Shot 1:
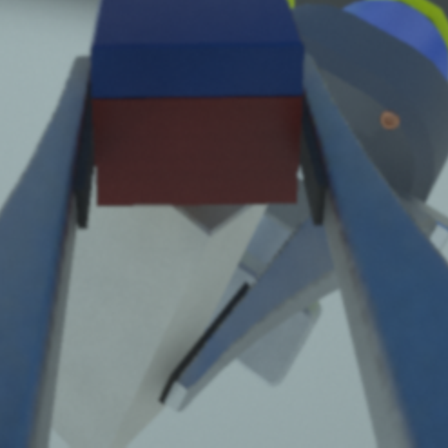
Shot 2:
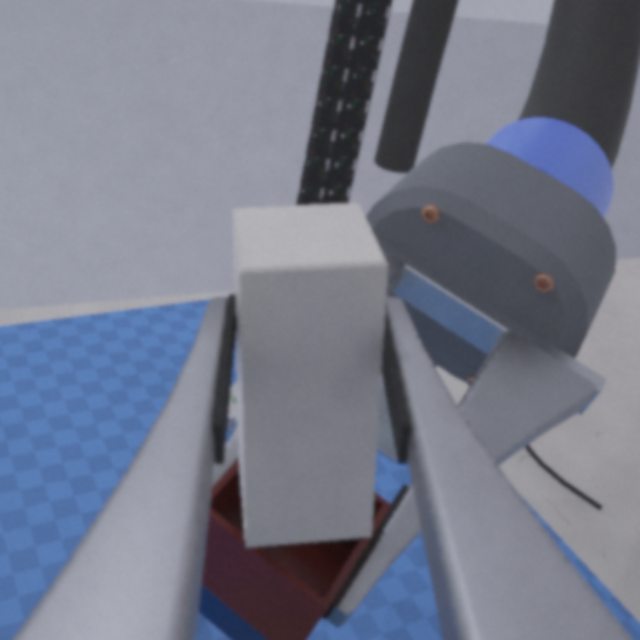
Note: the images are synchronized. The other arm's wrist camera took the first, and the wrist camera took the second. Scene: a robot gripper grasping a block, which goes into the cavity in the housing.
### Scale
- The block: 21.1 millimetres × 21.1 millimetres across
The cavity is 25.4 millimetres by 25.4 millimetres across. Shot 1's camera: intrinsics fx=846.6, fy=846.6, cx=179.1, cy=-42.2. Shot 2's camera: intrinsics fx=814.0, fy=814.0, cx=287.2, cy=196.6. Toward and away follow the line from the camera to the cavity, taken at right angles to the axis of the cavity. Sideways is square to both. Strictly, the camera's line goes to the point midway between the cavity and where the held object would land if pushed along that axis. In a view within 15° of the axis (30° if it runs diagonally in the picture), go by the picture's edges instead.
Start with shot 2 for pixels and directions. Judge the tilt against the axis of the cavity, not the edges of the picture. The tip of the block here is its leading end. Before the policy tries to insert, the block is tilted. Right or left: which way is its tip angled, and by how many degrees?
Right, 21 degrees
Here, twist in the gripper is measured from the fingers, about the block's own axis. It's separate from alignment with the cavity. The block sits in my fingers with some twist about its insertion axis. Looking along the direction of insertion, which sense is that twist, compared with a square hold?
Counterclockwise
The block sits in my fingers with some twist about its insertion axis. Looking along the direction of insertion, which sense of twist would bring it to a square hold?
Clockwise
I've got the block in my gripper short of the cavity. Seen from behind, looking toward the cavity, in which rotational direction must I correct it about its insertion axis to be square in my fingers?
Clockwise
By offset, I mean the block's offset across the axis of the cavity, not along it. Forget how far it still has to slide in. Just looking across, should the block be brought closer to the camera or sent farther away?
farther away
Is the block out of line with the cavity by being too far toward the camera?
Yes
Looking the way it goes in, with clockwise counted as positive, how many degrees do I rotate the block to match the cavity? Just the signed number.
+36
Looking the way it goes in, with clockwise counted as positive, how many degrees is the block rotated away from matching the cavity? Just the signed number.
-36
